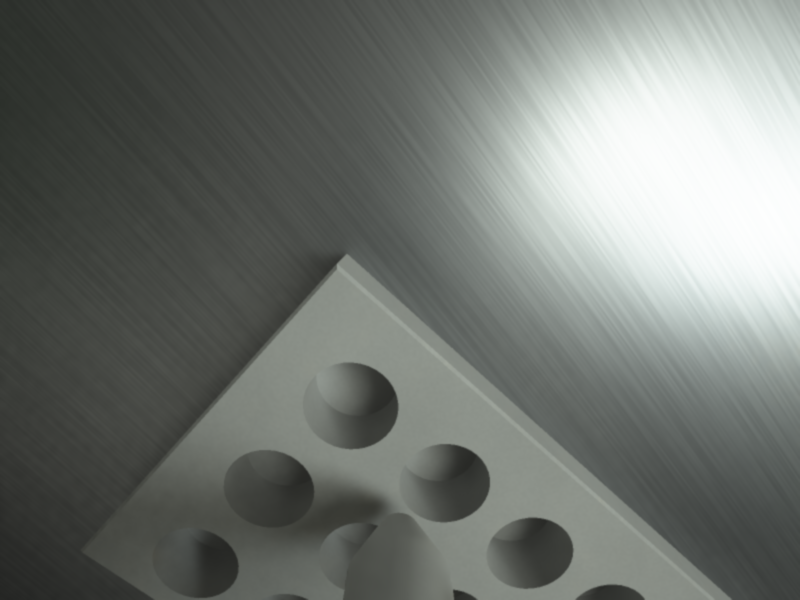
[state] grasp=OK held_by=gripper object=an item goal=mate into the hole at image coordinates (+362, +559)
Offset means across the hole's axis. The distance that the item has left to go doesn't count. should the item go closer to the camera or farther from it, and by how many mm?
farther from the camera, 14.7 mm

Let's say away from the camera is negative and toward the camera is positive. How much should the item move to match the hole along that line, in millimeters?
-14.7 mm

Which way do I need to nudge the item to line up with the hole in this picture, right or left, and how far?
Left, 7.4 mm

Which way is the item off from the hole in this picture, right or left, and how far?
Right, 7.4 mm

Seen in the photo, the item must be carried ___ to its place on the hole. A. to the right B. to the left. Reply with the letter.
B
